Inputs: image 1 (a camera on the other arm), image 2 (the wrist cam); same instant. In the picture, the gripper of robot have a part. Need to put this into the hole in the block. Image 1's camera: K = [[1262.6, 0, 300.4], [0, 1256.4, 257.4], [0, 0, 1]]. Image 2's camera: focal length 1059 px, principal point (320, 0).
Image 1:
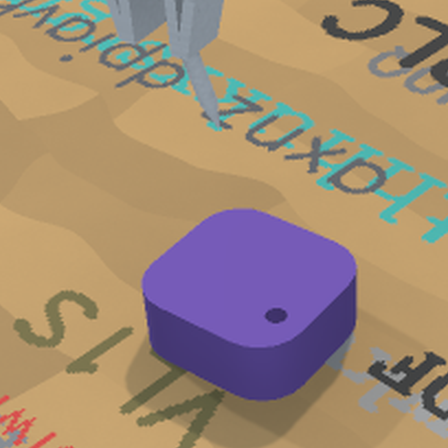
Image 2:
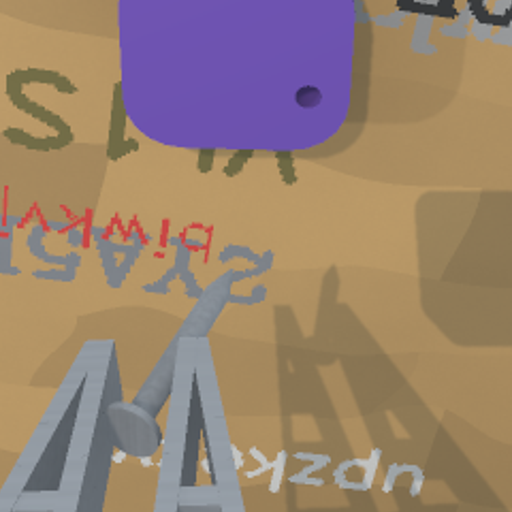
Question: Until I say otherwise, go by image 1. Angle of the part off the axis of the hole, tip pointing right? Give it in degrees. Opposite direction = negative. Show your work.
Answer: Tip at (218, 126)
10 mm back along its center line: (200, 80)
If it were straight, that would be at (215, 82)
The difference has a component of 14.9 px left
At about 5.34 px/mm, that's 14.9 / 5.34 = 2.8 mm
Its back end leans asin(2.8 / 10) = 16° that way, so its tip points right
Answer: 16

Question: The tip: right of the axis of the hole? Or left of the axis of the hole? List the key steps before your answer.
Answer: Tip at (218, 126), hole at (276, 315)
Gap along the axis ≈ 44.6 mm
Pushed straight in, it lands at (232, 298)
Its miss has a component of 42.0 px left
Scale that way ≈ 4.7 px/mm
Offset = 42.0 / 4.7 = 8.9 mm
Answer: left

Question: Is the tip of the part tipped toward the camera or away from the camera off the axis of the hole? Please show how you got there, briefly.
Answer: If it were straight, the part would be seen about 56° from end-on
It's seen about 70° from end-on
Its back end leans 70 - 56 = 14° away from the camera, so its tip points toward the camera
Answer: toward

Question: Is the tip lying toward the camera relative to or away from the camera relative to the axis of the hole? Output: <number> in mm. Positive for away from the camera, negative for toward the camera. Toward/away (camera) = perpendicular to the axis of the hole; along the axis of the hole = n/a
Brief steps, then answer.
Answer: Image 1: tip at (218, 126), hole at (276, 315)
Image 2: tip at (232, 269), hole at (308, 97)
Let g be the gap along the axis, d the offset away from image 1's camera, and s the offset to the right in image 1
s ≈ -8.9 mm
In image 1 it looks 36.9 mm out along the axis: 0.73 g + 0.68 d + 0.02 s = 36.9
In image 2 it looks 24.1 mm out along the axis: 0.54 g - 0.68 d - 0.5 s = 24.1
Solving: g = 44.7 mm, d = 6.6 mm
Answer: 6.6

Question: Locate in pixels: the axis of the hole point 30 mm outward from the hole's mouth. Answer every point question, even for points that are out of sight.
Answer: (270, 203)

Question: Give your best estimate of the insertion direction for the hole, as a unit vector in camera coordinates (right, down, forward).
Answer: [0.03, 0.76, 0.65]

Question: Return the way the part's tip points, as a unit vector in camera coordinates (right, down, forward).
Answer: [0.32, 0.83, 0.45]

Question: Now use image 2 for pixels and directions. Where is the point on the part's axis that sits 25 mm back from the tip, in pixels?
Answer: (148, 402)

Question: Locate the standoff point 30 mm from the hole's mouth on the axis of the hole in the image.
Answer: (309, 202)

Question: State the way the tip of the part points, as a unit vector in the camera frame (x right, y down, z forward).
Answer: [0.34, -0.43, 0.84]

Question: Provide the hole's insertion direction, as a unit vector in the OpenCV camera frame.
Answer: [-0.02, -0.46, 0.89]

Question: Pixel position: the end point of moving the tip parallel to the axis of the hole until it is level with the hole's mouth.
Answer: (247, 98)

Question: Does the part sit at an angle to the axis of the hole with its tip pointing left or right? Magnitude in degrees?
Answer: right, 21°

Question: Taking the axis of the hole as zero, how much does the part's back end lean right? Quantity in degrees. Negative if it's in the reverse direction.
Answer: -21
